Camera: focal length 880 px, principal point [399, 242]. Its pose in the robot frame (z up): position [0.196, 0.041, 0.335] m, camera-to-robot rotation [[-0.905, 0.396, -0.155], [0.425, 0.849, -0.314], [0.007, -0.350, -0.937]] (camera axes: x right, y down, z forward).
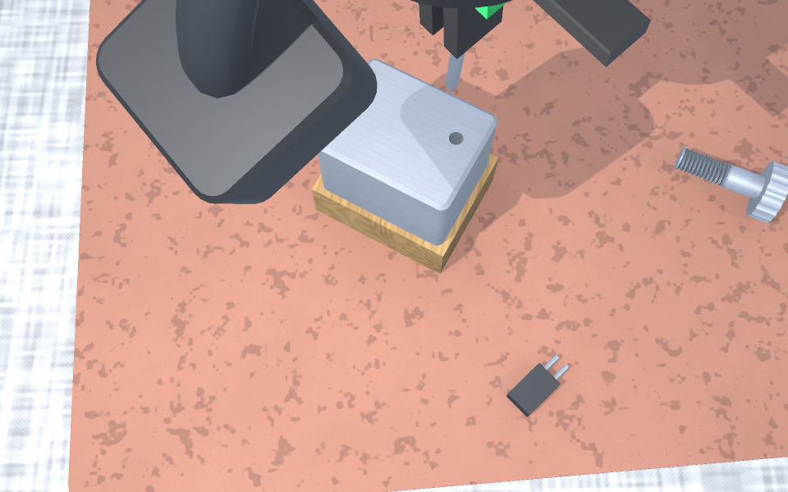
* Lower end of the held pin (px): [449, 91]
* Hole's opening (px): [456, 138]
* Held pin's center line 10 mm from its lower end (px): [453, 76]
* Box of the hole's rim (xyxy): [448, 131, 463, 144]
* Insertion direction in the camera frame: [-0.01, 0.35, 0.94]
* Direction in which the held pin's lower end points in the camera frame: [-0.04, 0.33, 0.94]
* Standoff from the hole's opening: 25.2 mm
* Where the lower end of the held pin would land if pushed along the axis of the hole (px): [445, 128]

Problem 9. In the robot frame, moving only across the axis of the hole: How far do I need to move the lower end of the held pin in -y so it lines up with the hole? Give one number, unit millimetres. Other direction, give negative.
-5.2

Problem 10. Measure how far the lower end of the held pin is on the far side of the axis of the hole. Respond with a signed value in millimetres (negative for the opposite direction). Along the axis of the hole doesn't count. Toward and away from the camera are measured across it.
3.5

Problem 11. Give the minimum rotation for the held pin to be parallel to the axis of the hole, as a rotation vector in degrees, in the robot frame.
[2, 2, 0]

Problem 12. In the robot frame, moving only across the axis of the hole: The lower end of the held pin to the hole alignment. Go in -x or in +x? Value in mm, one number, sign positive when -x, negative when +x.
1.5

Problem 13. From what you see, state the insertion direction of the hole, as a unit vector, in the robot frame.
[0.00, 0.00, -1.00]

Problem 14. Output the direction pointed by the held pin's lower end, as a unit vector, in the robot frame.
[0.03, -0.03, -1.00]

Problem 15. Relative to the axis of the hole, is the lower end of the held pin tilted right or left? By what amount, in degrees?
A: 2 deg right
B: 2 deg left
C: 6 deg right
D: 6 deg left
B
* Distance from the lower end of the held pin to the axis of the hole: 5.5 mm
